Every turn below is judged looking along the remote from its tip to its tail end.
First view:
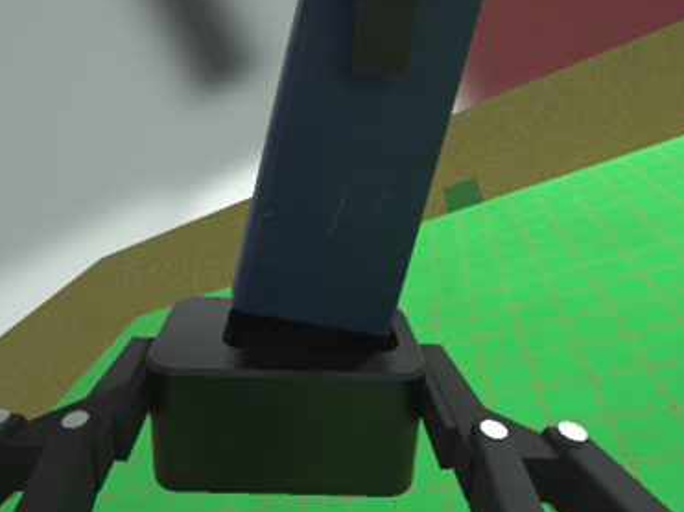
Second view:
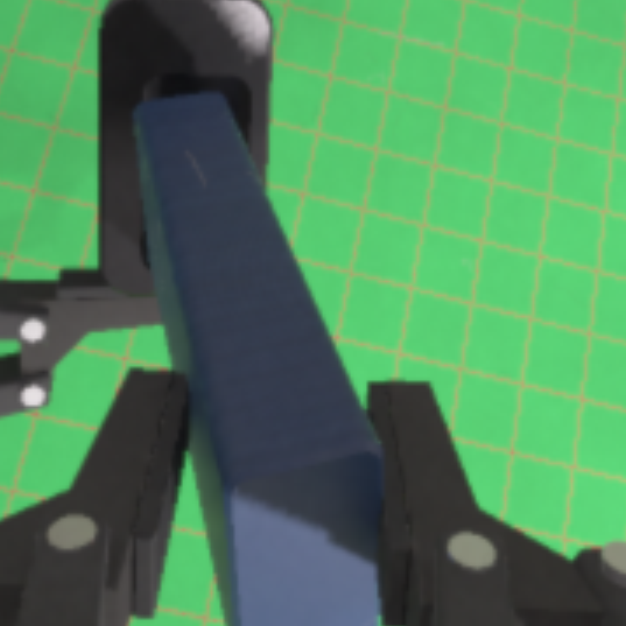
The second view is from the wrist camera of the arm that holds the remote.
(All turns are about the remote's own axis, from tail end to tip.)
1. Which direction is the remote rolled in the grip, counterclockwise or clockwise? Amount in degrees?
Clockwise, 4°

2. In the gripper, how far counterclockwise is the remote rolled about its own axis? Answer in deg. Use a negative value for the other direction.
-4
